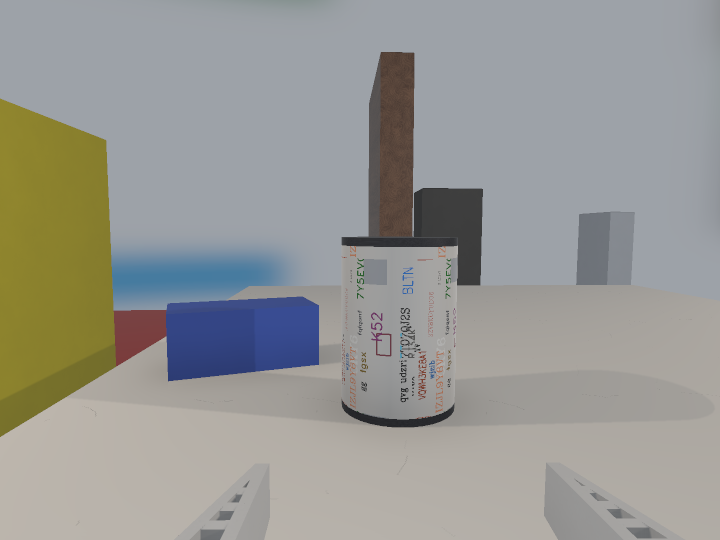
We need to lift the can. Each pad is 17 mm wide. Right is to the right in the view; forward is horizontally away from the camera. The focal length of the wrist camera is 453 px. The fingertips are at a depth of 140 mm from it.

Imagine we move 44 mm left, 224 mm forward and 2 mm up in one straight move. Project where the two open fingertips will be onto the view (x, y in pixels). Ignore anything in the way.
(270, 328) and (376, 328)

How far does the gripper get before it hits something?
About 125 mm

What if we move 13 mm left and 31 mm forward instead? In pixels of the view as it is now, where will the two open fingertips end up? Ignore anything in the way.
(251, 443) and (477, 442)

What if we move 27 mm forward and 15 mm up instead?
(283, 408) and (516, 408)

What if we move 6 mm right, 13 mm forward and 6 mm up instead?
(294, 449) and (546, 448)
